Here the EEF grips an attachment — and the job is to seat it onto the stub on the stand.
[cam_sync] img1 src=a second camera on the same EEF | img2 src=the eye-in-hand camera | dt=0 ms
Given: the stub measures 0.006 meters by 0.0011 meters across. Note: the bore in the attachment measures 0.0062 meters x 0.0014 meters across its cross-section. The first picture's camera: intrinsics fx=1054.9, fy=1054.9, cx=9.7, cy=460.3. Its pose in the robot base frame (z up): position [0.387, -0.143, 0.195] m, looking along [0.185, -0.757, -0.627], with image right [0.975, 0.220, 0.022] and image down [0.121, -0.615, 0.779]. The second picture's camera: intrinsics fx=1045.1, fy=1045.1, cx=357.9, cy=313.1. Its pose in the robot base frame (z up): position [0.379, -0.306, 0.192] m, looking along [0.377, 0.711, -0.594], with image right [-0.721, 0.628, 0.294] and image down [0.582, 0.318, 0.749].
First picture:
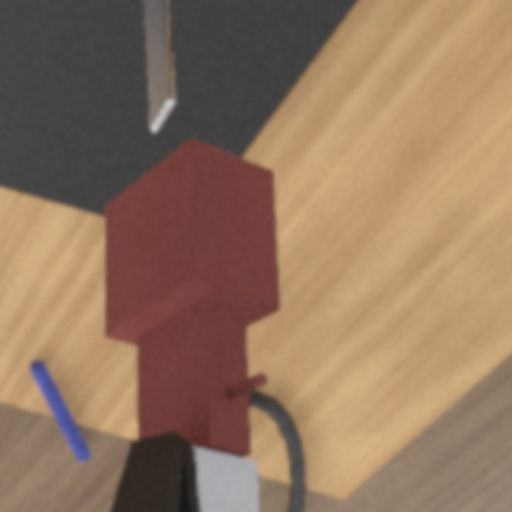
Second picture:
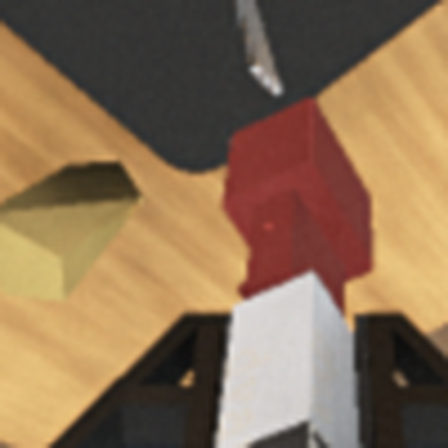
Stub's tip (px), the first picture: (162, 116)
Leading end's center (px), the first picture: (186, 189)
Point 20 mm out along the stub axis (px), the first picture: (169, 229)
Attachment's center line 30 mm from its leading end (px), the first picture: (191, 420)
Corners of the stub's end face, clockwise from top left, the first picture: (169, 99), (176, 101), (156, 133), (149, 131)
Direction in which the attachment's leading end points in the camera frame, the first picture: [0.03, -0.95, 0.30]
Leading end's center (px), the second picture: (302, 167)
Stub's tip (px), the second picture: (267, 81)
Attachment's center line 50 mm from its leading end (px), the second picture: (292, 412)
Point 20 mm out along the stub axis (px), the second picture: (289, 160)
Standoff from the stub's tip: 0.017 m
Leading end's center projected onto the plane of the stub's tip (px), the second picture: (283, 101)
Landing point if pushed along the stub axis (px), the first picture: (179, 93)

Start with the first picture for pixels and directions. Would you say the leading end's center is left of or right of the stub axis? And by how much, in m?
Right, 0.002 m

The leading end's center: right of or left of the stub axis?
Right

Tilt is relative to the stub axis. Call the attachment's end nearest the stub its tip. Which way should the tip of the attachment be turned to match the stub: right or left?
Left

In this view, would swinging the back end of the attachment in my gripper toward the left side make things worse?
Yes

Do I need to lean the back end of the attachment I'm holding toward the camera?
Yes.

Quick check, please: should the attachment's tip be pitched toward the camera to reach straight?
No

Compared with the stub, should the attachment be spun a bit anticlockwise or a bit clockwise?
anticlockwise

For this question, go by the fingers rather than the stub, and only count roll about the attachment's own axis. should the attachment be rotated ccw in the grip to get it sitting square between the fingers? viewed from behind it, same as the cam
no

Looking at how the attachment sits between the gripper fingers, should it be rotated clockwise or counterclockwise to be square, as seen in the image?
Clockwise

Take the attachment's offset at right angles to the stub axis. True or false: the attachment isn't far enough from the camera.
True

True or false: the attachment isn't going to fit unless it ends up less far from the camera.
False

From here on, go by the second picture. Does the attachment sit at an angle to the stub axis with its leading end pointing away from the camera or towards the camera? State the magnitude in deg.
Away, 9 degrees

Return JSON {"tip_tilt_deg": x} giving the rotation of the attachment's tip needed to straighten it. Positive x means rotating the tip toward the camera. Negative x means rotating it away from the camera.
{"tip_tilt_deg": 9}
